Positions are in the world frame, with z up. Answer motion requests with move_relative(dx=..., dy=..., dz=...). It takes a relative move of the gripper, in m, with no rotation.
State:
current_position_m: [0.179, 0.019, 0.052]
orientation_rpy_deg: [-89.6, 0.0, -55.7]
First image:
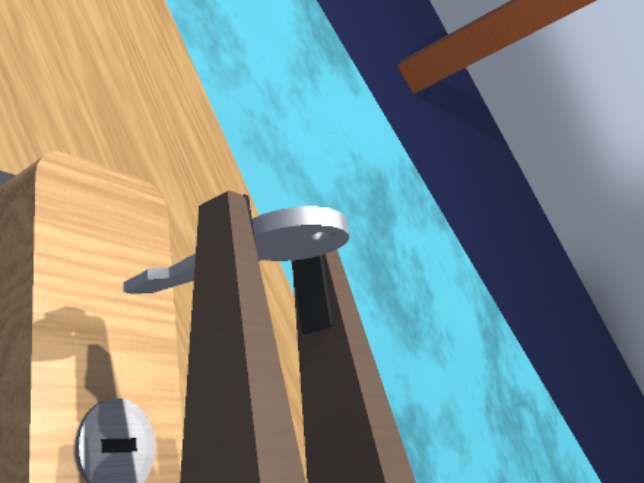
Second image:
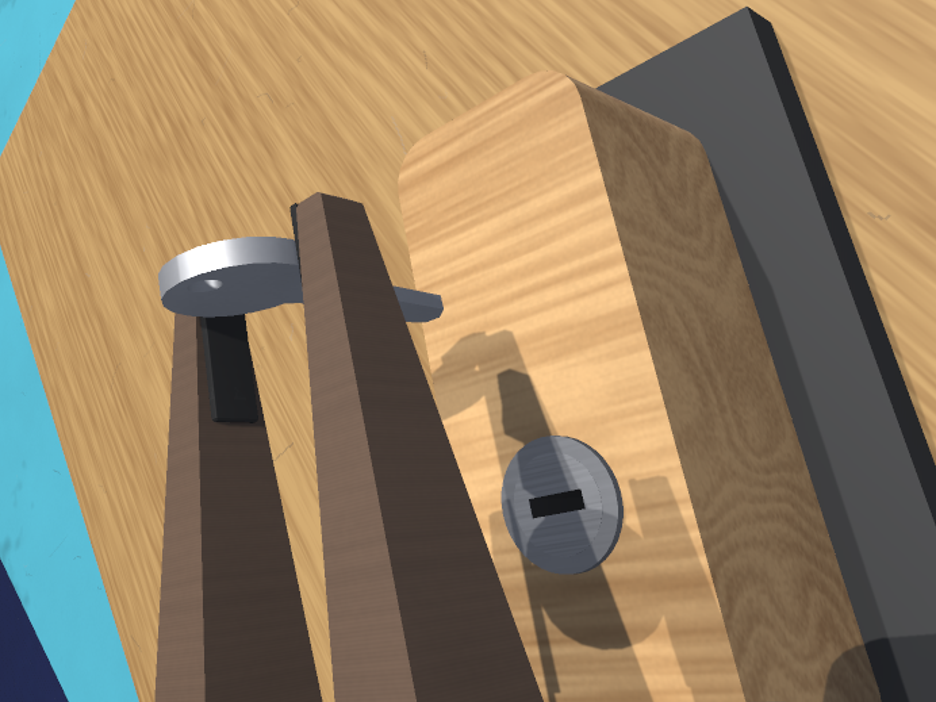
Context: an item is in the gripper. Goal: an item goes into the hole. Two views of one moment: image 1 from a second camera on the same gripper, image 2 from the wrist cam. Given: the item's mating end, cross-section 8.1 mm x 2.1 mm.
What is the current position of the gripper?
[0.179, 0.019, 0.052]
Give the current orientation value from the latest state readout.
[-89.6, 0.0, -55.7]
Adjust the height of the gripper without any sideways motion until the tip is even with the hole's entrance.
move_relative(dx=0.000, dy=0.000, dz=-0.012)
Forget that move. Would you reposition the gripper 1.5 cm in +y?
move_relative(dx=0.000, dy=0.015, dz=0.000)
